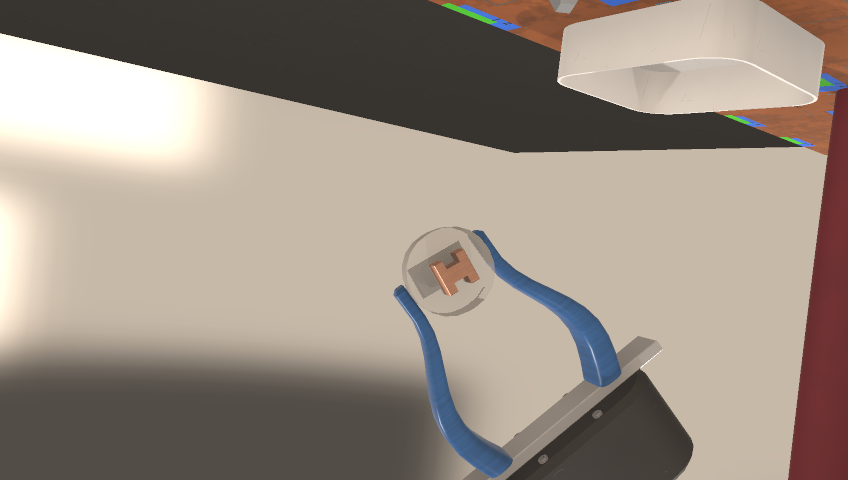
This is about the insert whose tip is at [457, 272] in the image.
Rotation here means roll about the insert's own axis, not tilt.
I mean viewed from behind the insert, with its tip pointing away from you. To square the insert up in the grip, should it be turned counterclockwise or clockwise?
Clockwise
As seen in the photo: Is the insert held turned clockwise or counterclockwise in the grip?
Clockwise
